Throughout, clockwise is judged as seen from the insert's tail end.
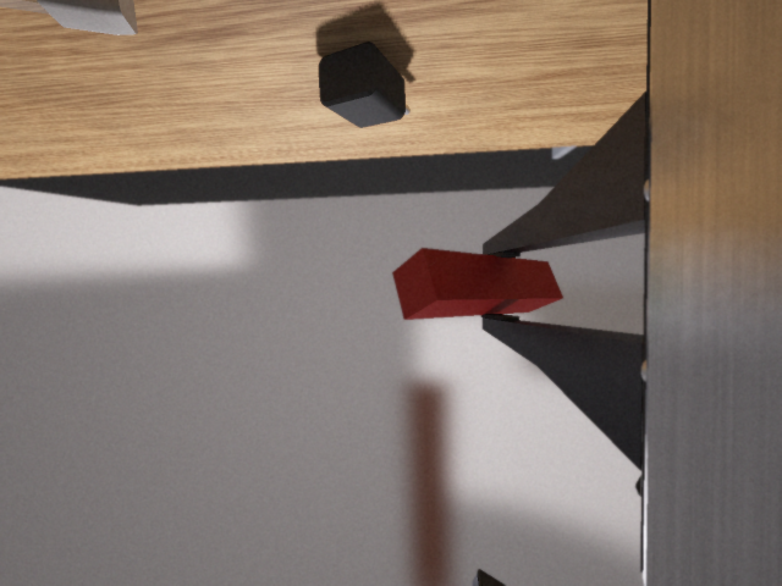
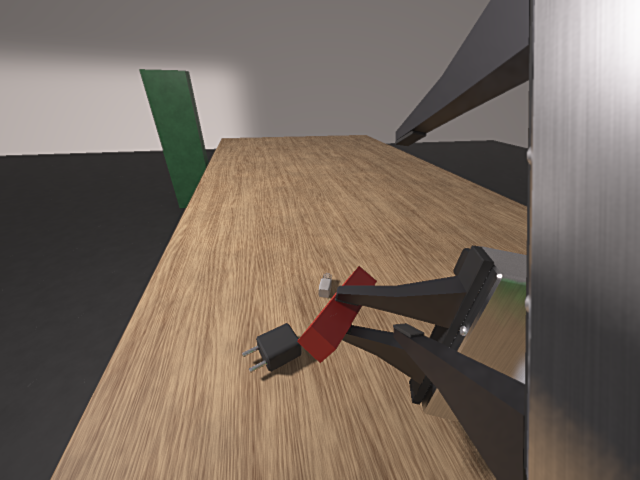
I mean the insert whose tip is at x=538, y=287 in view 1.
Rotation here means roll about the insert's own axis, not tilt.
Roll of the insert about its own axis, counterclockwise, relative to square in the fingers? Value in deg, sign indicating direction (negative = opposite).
+24
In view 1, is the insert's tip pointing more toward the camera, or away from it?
Away
